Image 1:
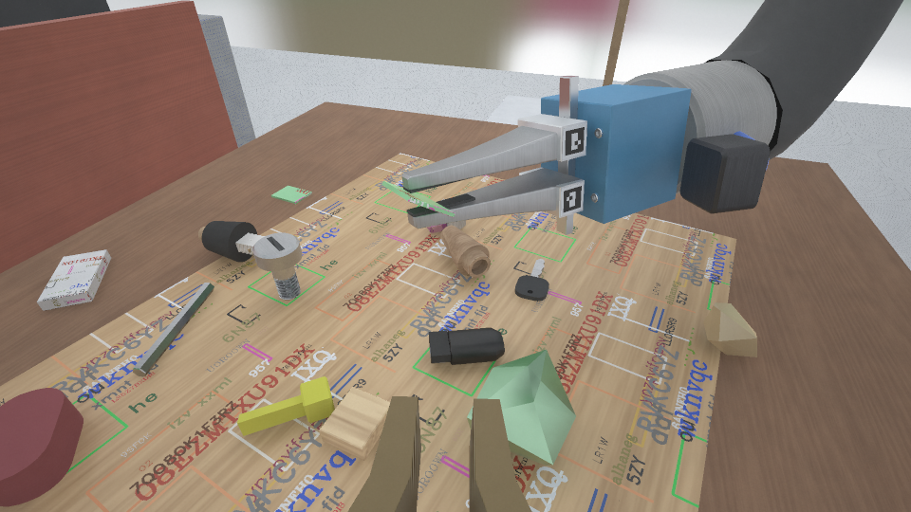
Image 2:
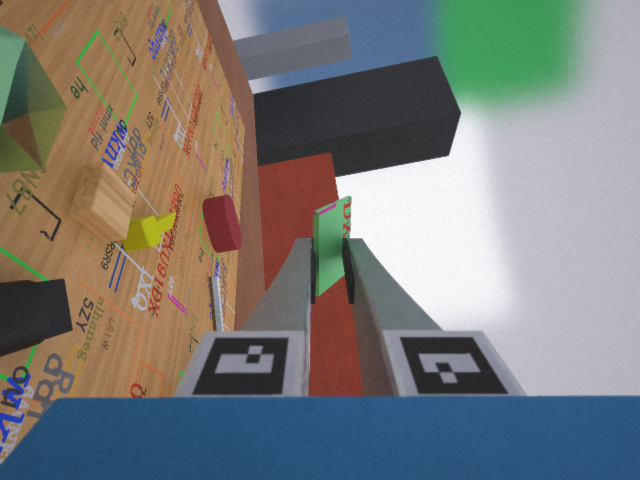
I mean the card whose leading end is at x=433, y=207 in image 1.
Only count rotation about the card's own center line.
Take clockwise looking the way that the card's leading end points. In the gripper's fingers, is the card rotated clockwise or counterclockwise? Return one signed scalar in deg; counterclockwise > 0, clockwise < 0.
32
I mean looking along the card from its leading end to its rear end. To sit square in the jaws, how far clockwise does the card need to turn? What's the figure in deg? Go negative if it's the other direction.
-32
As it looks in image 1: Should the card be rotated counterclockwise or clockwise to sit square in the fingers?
counterclockwise
